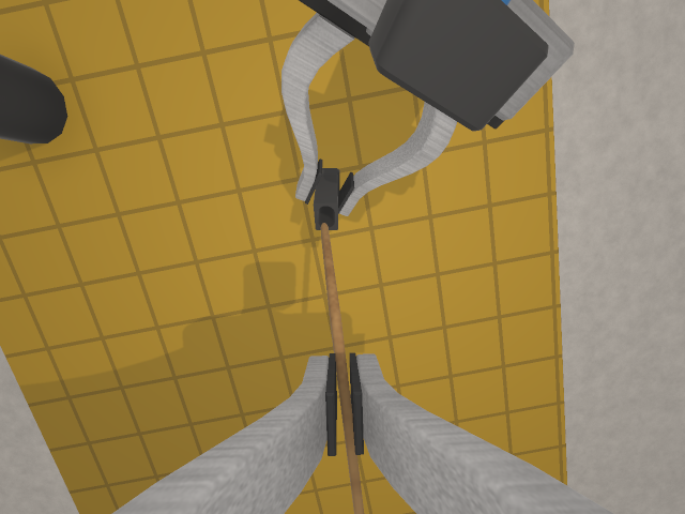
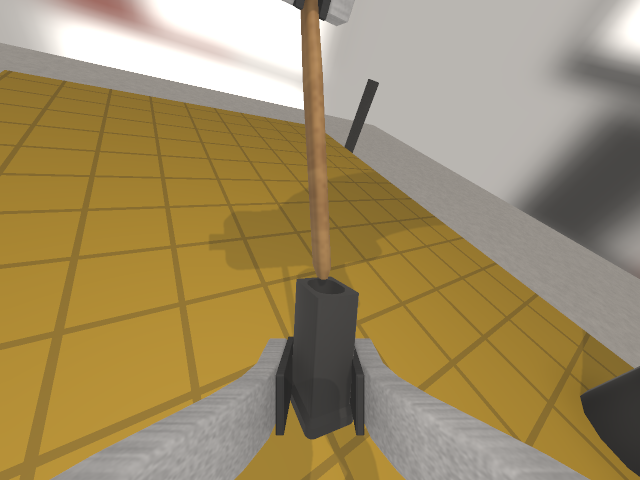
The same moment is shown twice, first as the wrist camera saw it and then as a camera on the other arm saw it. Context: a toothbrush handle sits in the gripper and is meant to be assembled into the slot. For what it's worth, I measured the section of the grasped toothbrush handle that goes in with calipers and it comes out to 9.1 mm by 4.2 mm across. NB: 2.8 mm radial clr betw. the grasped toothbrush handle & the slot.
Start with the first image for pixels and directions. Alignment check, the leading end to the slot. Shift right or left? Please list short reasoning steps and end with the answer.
Leading end at (324, 226), slot at (326, 217)
Gap along the axis ≈ 1.1 mm
Pushed straight in, it lands at (324, 225)
Its miss has a component of 1.8 px left
Scale that way ≈ 1.74 px/mm
Offset = 1.8 / 1.74 = 1.0 mm
Final answer: Right

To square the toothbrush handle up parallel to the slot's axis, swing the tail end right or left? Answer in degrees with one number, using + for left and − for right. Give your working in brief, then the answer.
Leading end at (324, 226)
50 mm back along its center line: (332, 296)
If it were straight, that would be at (320, 295)
The difference has a component of 12.7 px right
At about 2.31 px/mm, that's 12.7 / 2.31 = 5.5 mm
Its tail end leans asin(5.5 / 50) = 6° that way, so its leading end points left
Final answer: +6

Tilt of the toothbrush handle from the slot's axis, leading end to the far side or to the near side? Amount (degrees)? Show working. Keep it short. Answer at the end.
If it were straight, the toothbrush handle would be seen about 37° from end-on
It's seen about 38° from end-on
Its tail end leans 38 - 37 = 1° to the far side, so its leading end points to the near side
Final answer: Near side, 1°

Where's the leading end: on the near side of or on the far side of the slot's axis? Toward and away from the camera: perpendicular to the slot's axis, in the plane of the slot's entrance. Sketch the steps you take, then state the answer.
The first image: leading end at (324, 226), slot at (326, 217)
The second image: leading end at (322, 277), slot at (325, 285)
Let g be the gap along the axis, d the offset away from the first image's camera, and s the offset to the right in the first image
s ≈ -1.0 mm
In the first image it looks 5.3 mm out along the axis: 0.56 g + 0.83 d + 0.01 s = 5.3
In the second image it looks 2.8 mm out along the axis: 0.95 g + 0.29 d - 0.12 s = 2.8
Solving: g = 1.1 mm, d = 5.7 mm
Final answer: Far side
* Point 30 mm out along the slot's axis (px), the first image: (324, 253)
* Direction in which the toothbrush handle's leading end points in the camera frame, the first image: [-0.13, -0.70, 0.70]
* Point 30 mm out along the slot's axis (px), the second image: (331, 188)
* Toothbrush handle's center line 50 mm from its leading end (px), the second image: (314, 120)
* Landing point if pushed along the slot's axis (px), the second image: (322, 280)

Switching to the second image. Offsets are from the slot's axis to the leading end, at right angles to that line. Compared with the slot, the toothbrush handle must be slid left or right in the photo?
Right
